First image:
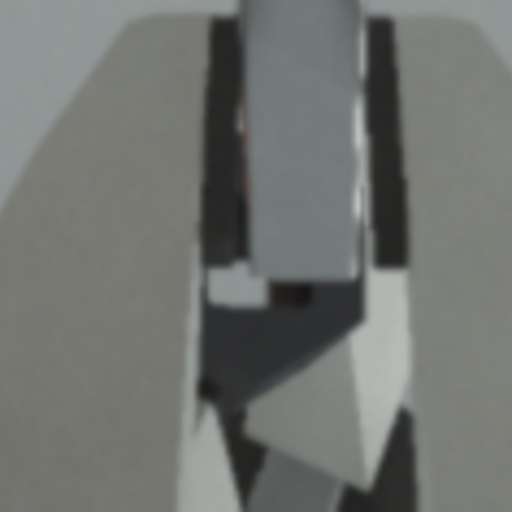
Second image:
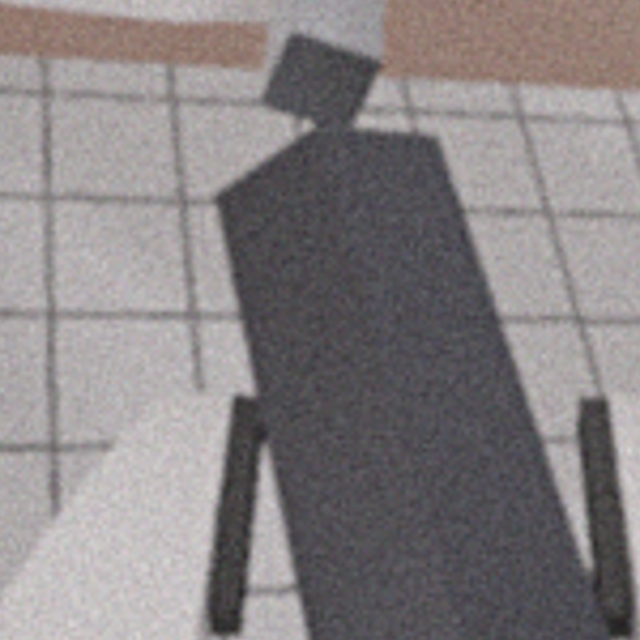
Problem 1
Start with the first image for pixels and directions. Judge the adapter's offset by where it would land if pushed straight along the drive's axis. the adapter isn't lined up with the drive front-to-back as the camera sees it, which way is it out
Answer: back, away from the camera
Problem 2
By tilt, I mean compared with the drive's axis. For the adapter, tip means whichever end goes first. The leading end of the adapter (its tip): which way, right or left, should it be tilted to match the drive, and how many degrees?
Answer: Left, 6°
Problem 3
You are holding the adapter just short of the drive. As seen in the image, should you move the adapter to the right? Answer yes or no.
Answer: Yes
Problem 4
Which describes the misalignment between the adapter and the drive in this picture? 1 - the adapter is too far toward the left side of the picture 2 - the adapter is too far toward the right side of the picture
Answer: 1
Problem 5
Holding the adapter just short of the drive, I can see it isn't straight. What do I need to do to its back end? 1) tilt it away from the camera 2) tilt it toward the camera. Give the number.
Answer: 2
